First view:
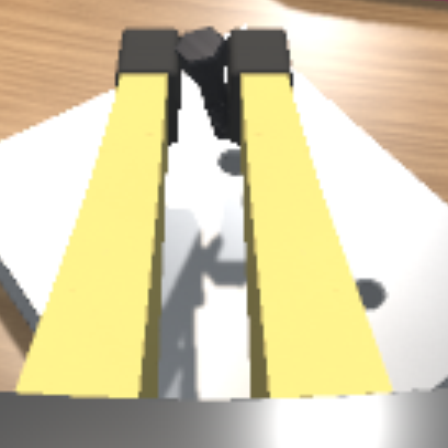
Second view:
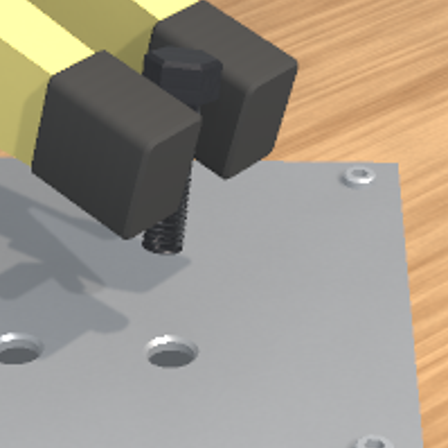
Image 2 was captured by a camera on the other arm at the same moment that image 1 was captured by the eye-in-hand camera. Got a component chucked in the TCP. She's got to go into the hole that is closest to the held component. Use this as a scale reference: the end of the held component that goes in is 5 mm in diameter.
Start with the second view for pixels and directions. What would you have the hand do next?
Swing the component's rear end 7° to the left and 11° toward the viewer, pivoting on its tip. Move the component 0.8 mm to the right and 3.3 mm toward the viewer. Then guide it straight in.
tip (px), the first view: (227, 130)
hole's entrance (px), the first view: (235, 162)
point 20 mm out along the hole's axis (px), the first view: (239, 91)
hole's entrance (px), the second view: (170, 351)
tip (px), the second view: (162, 247)
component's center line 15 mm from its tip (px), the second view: (176, 124)
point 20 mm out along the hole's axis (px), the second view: (168, 205)
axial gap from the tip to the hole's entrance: 12.5 mm
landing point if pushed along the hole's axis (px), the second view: (163, 336)
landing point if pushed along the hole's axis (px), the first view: (224, 173)
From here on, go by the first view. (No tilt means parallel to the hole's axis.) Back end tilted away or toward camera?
toward
